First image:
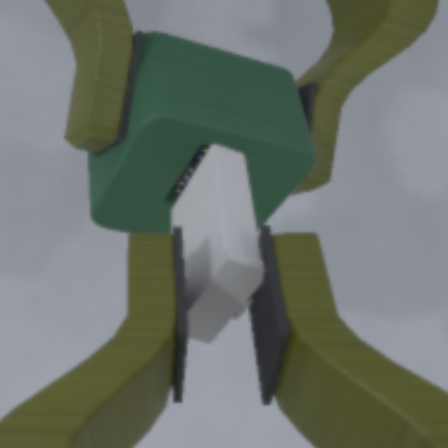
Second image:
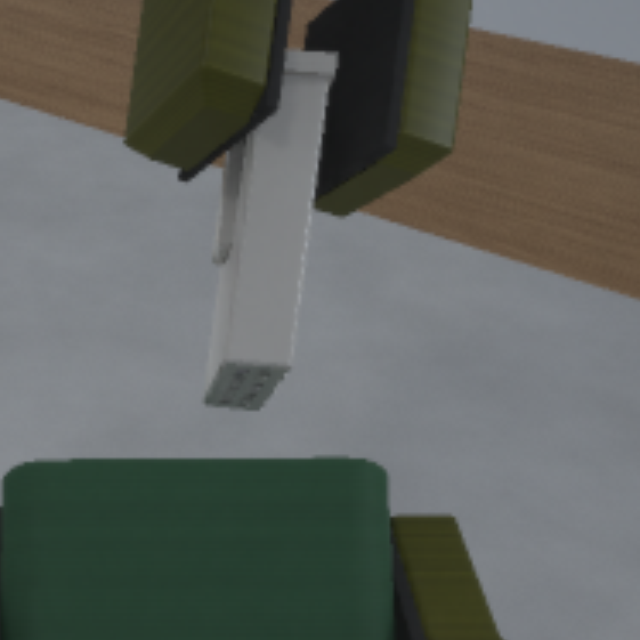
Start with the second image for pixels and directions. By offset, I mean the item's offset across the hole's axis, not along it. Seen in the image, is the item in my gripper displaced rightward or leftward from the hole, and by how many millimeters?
Rightward, 4 mm
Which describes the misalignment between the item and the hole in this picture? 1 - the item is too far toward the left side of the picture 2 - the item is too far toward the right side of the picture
2
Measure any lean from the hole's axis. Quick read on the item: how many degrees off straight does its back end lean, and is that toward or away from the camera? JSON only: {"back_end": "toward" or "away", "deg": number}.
{"back_end": "toward", "deg": 6}
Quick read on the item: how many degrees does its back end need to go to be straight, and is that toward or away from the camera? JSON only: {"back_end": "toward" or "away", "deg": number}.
{"back_end": "away", "deg": 6}
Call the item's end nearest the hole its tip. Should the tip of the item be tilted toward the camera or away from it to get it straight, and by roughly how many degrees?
Toward the camera, 6°
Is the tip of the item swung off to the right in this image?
No.
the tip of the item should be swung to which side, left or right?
right
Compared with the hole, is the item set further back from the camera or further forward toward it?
Further forward
